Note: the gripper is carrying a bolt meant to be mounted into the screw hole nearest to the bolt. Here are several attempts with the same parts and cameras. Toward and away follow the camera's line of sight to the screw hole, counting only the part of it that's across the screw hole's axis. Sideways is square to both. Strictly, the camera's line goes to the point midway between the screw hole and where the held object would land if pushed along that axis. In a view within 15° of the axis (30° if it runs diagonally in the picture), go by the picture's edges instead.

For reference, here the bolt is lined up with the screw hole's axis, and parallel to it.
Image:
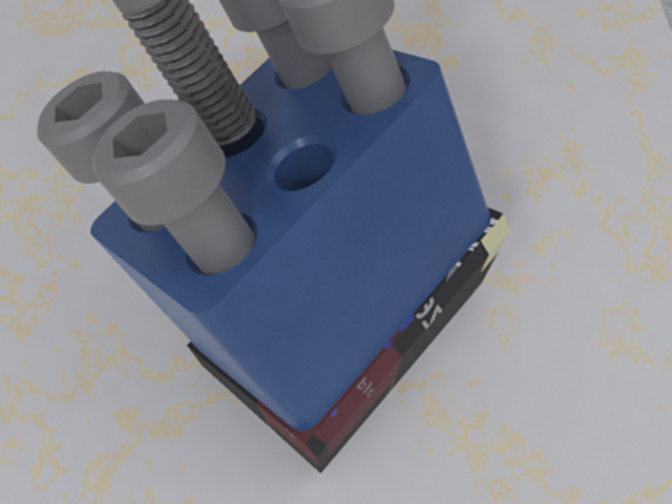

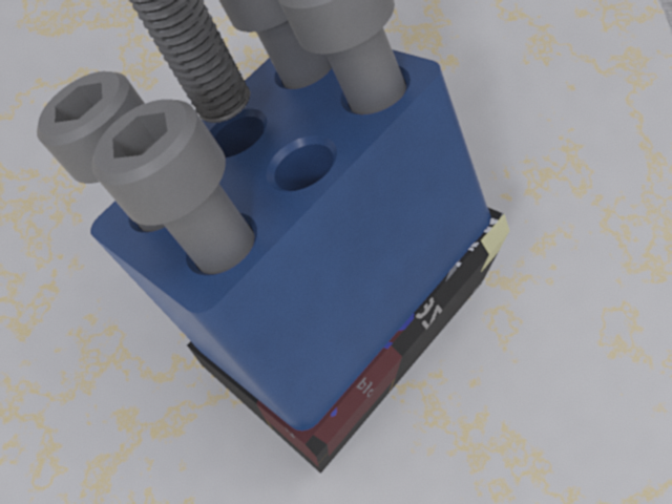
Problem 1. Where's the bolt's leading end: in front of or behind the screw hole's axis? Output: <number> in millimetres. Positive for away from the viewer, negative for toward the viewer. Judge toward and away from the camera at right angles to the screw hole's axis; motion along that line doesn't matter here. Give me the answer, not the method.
5
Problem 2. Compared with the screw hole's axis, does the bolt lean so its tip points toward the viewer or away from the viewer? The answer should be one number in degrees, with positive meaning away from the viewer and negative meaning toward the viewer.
3
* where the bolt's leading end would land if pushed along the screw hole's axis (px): (236, 122)
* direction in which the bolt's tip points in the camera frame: [0.31, 0.59, 0.74]
